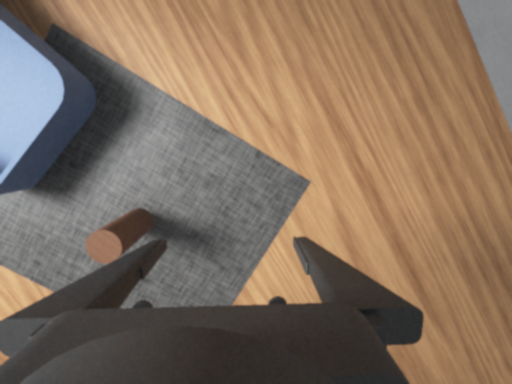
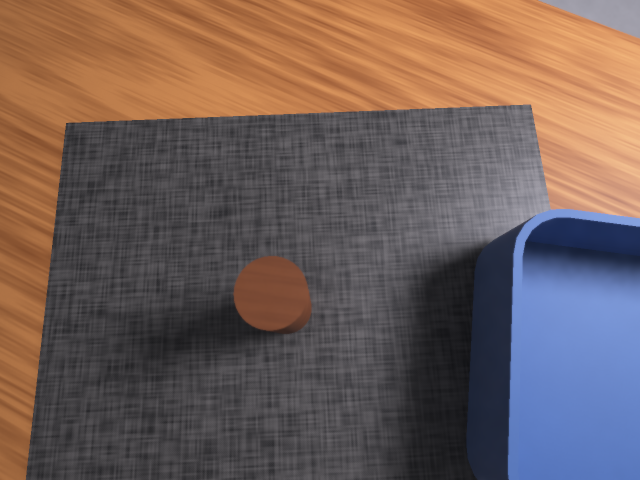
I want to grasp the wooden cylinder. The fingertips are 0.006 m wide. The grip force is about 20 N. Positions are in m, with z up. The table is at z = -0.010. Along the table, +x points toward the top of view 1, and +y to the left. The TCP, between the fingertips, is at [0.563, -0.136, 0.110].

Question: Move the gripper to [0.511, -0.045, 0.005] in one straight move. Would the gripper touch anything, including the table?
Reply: Yes.

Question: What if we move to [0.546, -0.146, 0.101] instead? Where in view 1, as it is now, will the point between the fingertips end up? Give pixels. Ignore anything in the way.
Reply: [248, 264]

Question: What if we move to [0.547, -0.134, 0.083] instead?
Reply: [230, 250]
